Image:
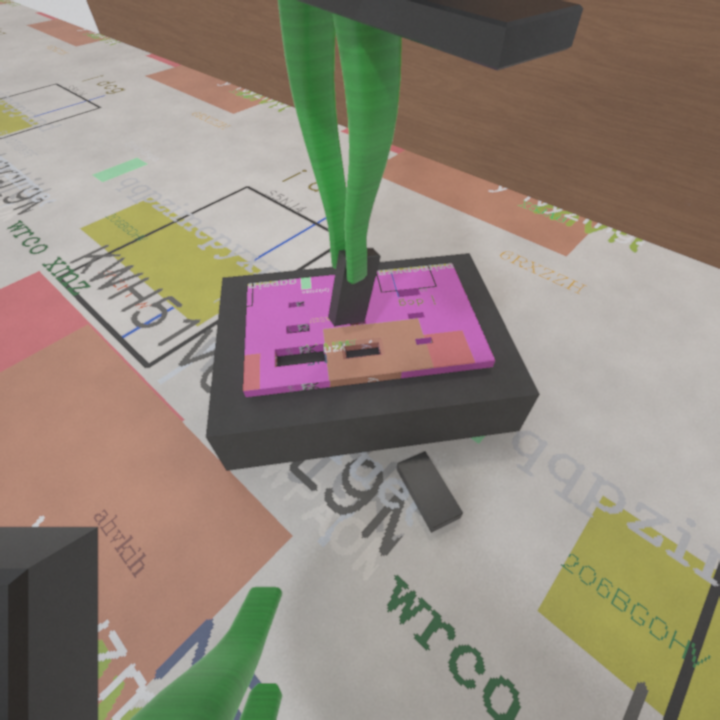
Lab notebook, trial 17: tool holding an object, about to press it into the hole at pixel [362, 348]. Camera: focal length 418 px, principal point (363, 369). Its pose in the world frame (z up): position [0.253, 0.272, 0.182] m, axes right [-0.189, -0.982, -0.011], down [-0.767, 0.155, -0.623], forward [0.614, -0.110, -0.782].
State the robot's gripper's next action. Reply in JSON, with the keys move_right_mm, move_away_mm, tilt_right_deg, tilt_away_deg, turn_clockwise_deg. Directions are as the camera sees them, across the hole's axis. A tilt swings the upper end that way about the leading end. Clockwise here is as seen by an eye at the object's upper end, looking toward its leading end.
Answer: {"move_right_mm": 6.7, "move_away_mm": -2.3, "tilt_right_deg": -12, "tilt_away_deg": -7, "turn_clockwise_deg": 19}
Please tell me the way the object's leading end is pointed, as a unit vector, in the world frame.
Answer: [-0.09, 0.22, -0.97]
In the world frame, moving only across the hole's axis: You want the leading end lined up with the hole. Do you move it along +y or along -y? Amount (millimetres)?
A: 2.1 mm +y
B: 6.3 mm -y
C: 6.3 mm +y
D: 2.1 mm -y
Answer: B
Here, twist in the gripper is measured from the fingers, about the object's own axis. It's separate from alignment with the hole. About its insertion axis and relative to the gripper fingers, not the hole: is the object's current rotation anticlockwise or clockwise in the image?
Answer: clockwise
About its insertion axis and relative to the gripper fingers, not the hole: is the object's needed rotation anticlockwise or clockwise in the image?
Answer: anticlockwise
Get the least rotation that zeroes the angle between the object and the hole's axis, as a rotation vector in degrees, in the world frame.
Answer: [-13, -5, 0]
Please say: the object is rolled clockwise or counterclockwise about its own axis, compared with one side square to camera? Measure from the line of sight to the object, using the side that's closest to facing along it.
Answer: counterclockwise
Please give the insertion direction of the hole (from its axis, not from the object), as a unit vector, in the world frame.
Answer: [0.00, 0.00, -1.00]
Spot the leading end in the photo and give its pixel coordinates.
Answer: (346, 320)
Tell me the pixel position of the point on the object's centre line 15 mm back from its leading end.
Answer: (352, 290)
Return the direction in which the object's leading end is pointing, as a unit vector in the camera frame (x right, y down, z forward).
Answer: [-0.19, 0.71, 0.68]
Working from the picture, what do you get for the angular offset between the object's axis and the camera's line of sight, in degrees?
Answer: 53°
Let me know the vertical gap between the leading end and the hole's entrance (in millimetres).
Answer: 15.9 mm
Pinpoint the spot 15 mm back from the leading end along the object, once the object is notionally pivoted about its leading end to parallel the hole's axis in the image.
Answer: (344, 293)
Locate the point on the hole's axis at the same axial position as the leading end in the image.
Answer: (362, 323)
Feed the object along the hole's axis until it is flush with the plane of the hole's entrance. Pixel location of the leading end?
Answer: (347, 344)
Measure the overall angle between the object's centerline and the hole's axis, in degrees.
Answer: 14°
